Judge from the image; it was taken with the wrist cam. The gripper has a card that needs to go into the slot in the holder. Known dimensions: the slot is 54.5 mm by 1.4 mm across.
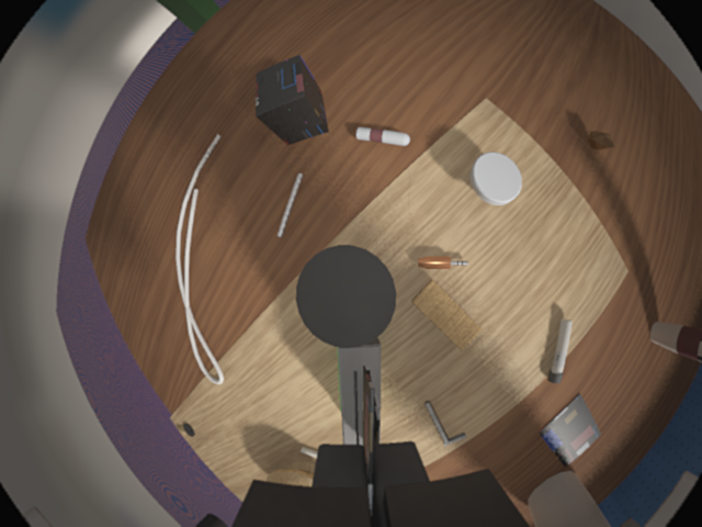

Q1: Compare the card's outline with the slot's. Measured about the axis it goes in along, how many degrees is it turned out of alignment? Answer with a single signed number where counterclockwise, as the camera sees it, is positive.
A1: -2 degrees
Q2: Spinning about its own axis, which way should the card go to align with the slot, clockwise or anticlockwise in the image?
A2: It should go anticlockwise.
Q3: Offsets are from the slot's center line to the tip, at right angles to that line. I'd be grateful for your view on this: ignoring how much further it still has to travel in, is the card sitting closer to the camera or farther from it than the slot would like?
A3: closer
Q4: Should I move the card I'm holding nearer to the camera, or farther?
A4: I should move it farther.
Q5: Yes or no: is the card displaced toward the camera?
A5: Yes
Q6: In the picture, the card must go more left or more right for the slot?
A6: More left
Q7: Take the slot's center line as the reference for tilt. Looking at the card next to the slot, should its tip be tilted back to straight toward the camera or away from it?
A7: Its tip should be tilted back toward the camera.
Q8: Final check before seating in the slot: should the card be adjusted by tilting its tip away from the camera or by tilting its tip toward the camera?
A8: It should be adjusted by tilting its tip 18° toward the camera.
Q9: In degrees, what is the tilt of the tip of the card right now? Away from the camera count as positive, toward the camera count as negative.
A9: +18°
